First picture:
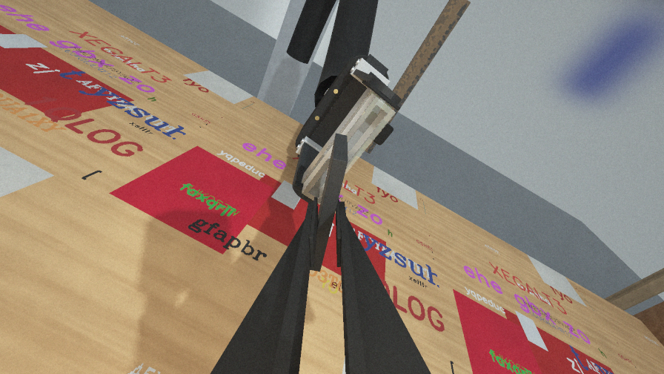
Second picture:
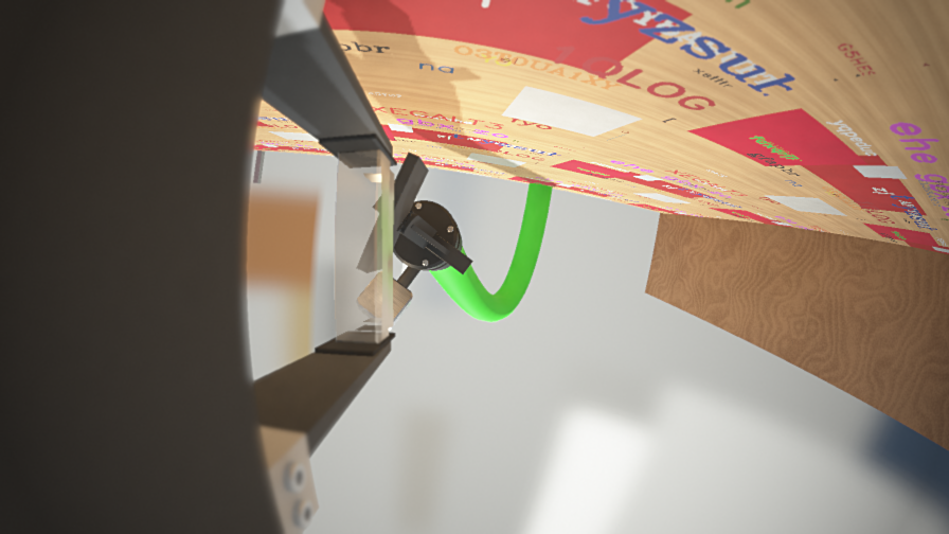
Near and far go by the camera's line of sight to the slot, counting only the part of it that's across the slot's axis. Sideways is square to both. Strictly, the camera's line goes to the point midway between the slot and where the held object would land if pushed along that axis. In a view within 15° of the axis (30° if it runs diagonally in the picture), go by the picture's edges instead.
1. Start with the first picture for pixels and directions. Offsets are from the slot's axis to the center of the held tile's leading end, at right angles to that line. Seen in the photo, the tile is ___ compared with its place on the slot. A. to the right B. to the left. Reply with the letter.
B

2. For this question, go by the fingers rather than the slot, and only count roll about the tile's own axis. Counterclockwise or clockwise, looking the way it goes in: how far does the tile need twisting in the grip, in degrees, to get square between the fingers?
counterclockwise, 12 degrees

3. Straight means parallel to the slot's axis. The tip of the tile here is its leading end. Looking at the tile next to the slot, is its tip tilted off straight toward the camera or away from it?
Its tip is tilted off toward the camera.

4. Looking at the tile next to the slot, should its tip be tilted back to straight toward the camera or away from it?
Its tip should be tilted back away from the camera.

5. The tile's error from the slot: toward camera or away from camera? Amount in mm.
Away from camera, 16.4 mm.

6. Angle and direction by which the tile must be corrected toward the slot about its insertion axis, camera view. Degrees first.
25° clockwise

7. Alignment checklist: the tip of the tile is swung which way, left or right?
right

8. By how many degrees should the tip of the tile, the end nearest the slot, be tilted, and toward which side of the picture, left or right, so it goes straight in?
2° to the left
